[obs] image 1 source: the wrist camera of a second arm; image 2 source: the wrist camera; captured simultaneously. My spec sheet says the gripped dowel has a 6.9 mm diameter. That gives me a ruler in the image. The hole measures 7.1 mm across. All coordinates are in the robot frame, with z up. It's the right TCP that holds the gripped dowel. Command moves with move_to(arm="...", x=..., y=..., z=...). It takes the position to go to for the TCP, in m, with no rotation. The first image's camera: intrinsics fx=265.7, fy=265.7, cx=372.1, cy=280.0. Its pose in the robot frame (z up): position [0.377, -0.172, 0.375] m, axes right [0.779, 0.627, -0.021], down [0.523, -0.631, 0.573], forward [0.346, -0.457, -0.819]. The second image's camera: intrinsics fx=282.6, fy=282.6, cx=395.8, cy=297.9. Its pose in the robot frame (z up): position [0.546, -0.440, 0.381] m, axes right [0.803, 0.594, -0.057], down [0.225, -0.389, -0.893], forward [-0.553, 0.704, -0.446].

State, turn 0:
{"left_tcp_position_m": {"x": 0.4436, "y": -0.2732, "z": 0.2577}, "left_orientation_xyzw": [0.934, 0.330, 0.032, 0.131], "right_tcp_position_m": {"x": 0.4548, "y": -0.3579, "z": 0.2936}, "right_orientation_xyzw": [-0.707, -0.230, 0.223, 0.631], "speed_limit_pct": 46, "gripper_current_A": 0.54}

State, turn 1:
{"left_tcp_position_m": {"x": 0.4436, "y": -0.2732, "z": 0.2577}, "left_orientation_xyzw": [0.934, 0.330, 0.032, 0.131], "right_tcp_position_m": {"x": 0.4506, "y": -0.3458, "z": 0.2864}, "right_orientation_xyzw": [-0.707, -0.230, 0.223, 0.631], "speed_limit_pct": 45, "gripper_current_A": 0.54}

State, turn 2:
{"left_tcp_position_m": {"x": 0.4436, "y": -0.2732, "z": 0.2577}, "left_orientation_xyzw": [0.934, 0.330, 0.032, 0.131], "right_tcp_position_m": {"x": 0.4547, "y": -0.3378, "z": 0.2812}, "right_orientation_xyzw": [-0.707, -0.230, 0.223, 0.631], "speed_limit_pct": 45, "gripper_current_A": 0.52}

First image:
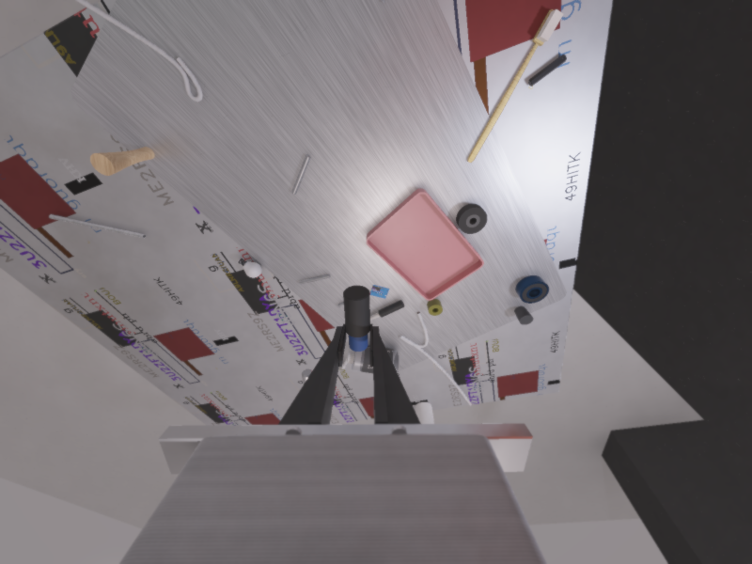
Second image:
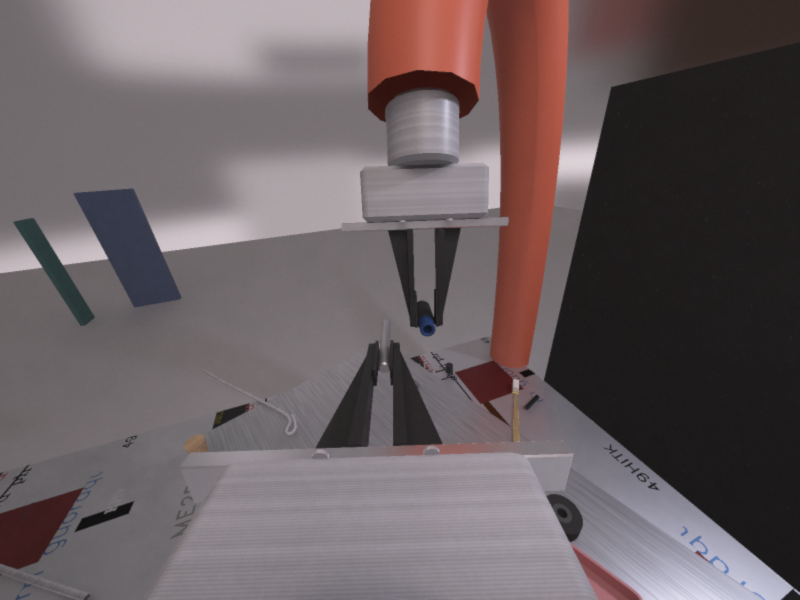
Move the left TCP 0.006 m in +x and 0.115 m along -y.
move_to(arm="left", x=0.4496, y=-0.3882, z=0.2577)

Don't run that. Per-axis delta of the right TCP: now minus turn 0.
{"x": -0.0001, "y": 0.0201, "z": -0.0124}

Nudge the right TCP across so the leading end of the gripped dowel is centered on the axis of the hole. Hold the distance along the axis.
move_to(arm="right", x=0.4794, y=-0.3190, z=0.2675)
